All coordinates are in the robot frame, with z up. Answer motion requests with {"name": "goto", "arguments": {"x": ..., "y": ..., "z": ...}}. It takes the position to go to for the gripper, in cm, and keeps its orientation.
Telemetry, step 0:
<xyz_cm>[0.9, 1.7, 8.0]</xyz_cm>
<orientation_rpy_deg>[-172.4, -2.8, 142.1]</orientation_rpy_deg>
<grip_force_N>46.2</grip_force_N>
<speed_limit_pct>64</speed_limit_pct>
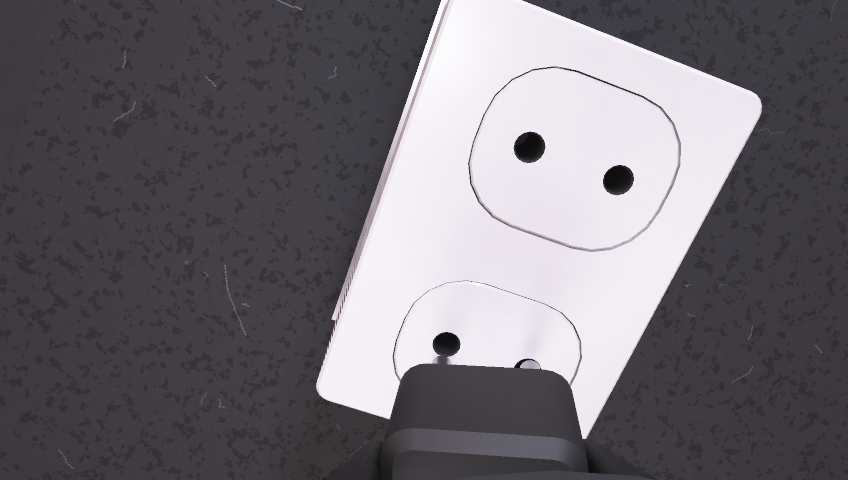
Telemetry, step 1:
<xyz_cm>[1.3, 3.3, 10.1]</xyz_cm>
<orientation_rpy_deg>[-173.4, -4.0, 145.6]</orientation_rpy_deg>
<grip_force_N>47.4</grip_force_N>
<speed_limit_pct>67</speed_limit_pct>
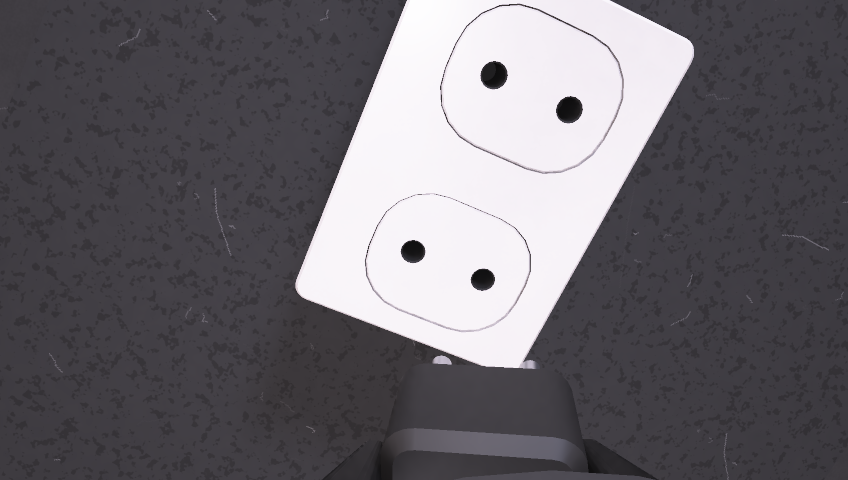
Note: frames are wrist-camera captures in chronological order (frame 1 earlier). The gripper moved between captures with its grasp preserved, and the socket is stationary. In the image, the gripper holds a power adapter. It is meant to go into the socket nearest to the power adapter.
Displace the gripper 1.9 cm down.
{"name": "goto", "arguments": {"x": 1.3, "y": 3.3, "z": 8.2}}
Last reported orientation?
[-173.4, -4.0, 145.6]
